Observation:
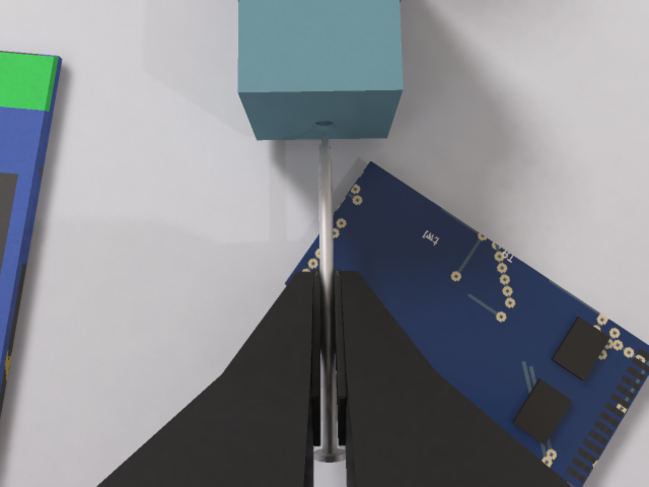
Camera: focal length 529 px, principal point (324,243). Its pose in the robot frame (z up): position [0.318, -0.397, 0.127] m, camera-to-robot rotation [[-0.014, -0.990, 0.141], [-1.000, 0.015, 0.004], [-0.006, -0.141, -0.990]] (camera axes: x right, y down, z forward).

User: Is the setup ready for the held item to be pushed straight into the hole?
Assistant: Yes. It's lined up and straight, so slide it straight in.
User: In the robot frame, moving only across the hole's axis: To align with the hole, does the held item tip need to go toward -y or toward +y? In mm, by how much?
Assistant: 0.0 mm
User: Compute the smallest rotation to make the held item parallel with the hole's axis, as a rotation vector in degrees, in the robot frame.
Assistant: [0, 0, 0]
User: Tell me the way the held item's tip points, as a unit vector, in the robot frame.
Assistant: [1.00, 0.00, 0.00]
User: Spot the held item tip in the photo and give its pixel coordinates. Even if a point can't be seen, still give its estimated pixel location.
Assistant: (324,132)
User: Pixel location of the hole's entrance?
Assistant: (324,125)
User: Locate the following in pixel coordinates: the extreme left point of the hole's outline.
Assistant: (315,125)
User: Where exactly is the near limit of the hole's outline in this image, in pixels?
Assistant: (324,122)
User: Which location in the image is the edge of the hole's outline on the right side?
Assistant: (333,125)
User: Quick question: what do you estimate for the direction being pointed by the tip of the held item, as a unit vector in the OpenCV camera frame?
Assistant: [-0.02, -0.99, 0.14]
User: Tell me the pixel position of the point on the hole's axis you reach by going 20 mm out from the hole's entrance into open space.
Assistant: (326,231)
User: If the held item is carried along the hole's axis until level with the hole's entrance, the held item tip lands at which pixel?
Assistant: (324,125)
